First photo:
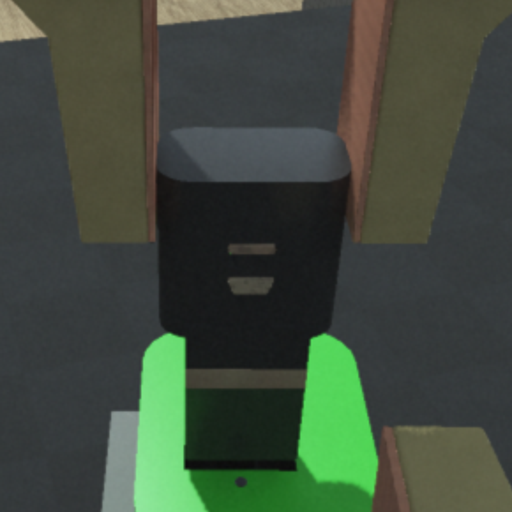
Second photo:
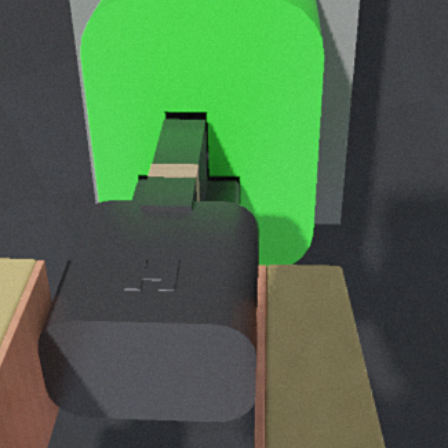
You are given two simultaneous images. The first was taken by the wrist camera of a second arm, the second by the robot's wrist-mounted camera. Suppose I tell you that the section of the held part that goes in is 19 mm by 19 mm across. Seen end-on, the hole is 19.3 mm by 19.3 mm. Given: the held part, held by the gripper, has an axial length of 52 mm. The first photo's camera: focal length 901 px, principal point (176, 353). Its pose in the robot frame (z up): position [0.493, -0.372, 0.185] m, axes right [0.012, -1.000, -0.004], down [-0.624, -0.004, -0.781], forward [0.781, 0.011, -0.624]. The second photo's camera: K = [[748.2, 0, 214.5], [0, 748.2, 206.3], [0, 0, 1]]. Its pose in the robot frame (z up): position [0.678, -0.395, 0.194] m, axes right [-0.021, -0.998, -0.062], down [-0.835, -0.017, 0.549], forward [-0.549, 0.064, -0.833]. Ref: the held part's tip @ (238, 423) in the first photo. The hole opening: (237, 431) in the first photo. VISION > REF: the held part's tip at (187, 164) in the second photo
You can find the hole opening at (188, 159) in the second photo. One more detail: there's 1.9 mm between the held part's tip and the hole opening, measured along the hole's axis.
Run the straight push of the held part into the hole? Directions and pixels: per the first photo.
Yes. It's lined up and straight, so push it straight in.
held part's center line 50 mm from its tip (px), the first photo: (251, 164)
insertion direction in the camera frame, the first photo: [0.00, 0.78, 0.62]
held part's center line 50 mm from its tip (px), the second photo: (149, 363)
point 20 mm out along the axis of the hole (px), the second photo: (176, 220)
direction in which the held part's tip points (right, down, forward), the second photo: [0.06, -0.55, 0.83]
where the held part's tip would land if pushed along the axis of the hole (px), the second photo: (188, 159)
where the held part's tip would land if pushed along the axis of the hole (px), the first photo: (237, 431)
